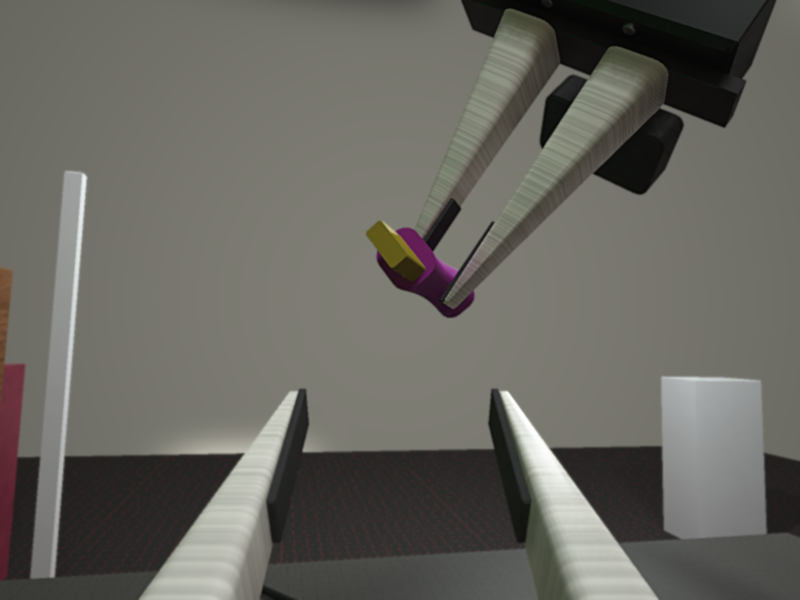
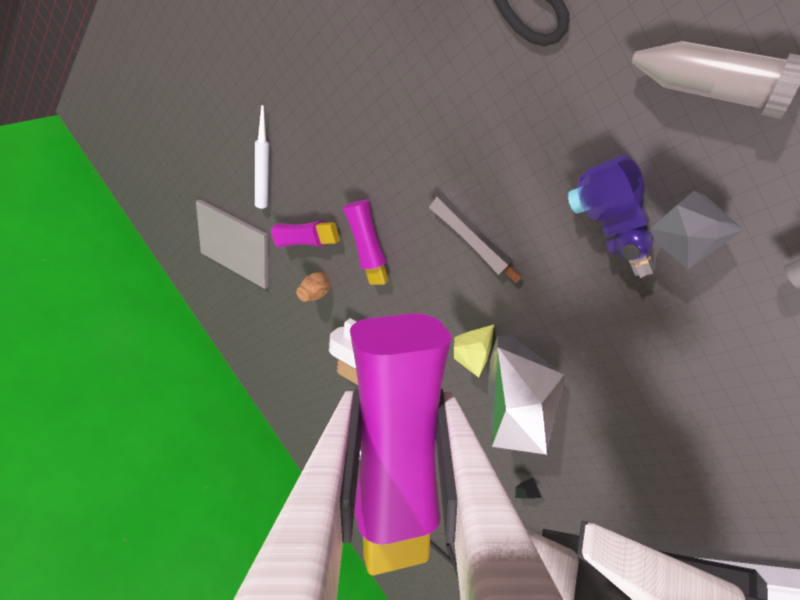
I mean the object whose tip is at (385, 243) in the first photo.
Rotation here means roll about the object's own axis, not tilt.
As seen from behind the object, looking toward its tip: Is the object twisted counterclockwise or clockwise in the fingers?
counterclockwise
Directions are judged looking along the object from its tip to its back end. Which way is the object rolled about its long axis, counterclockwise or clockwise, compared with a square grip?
clockwise
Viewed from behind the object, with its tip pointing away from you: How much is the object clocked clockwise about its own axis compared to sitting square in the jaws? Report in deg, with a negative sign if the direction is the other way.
-16
